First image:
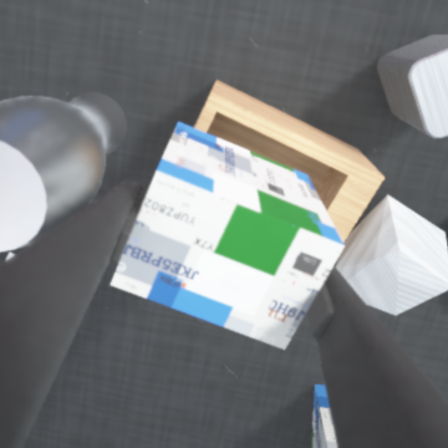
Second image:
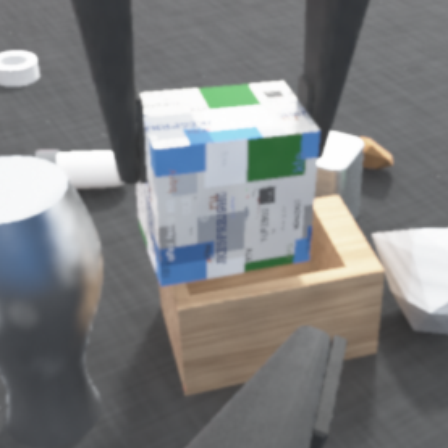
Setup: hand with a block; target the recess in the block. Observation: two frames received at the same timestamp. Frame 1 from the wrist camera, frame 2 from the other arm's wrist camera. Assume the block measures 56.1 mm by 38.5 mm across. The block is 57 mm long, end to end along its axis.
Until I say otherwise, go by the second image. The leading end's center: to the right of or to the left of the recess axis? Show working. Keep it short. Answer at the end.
Leading end at (223,243), recess at (256,247)
Gap along the axis ≈ 8.1 mm
Pushed straight in, it lands at (224,260)
Its miss has a component of 32.0 px to the left
Scale that way ≈ 2.56 px/mm
Offset = 32.0 / 2.56 = 12.5 mm
So: left

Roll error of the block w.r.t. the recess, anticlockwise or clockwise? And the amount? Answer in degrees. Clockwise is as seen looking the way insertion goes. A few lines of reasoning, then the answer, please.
Across its leading end, its midline runs from (149,255) to (292,232)
Matched to the recess, that would run from (148,253) to (293,234)
So it's rolled about 3° anticlockwise
So: anticlockwise, 3°

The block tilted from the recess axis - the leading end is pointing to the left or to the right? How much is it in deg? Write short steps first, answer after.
Leading end at (223,243)
50 mm back along its center line: (224,129)
If it were straight, that would be at (218,130)
The difference has a component of 6.2 px to the right
At about 2.91 px/mm, that's 6.2 / 2.91 = 2.1 mm
Its back end leans asin(2.1 / 50) = 2° that way, so its leading end points to the left
So: left, 2°

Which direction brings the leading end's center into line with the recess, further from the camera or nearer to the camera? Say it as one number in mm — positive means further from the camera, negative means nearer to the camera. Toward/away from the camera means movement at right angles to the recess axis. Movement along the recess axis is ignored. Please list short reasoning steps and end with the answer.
The second image: leading end at (223,243), recess at (256,247)
The first image: leading end at (224,189), recess at (259,187)
Let g be the gap along the axis, d the offset away from the second image's camera, and s the offset to the right in the second image
s ≈ -12.5 mm
In the second image it looks 1.8 mm out along the axis: 0.8 g + 0.61 d + 0.01 s = 1.8
In the first image it looks -0.6 mm out along the axis: 0.36 g - 0.65 d + 0.67 s = -0.6
Solving: g = 8.1 mm, d = -7.5 mm
So: 7.5

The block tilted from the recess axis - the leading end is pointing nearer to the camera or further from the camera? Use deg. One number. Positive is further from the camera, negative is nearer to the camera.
0
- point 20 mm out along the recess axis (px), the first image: (261,206)
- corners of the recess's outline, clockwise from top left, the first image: (216,111), (348,175), (298,258), (173,199)
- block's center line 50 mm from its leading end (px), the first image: (224,253)
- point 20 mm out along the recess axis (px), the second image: (255,206)
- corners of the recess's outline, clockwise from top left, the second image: (168,228), (312,206), (346,266), (189,295)
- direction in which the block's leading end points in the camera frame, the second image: [-0.12, 0.80, 0.58]
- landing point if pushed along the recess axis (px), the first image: (225,182)
